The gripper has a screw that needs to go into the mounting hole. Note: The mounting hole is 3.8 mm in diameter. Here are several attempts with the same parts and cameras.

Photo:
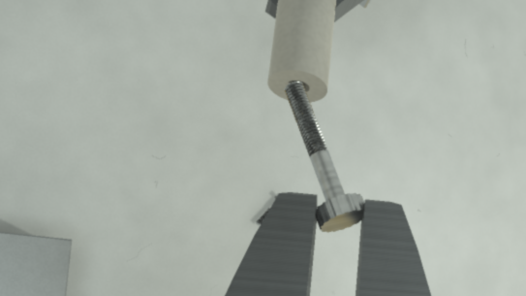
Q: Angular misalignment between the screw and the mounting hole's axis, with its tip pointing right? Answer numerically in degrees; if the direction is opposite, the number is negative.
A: -24

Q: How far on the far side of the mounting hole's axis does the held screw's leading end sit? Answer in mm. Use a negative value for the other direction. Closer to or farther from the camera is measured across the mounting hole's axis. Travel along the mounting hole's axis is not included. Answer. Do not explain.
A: -7
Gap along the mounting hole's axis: 4 mm

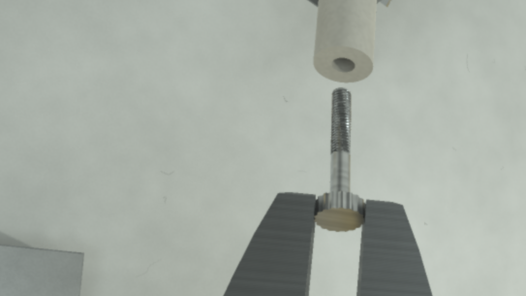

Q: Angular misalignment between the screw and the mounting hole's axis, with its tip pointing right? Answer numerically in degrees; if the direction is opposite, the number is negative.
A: -2

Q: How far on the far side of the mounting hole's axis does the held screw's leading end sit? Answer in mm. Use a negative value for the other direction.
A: -1
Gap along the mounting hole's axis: 6 mm
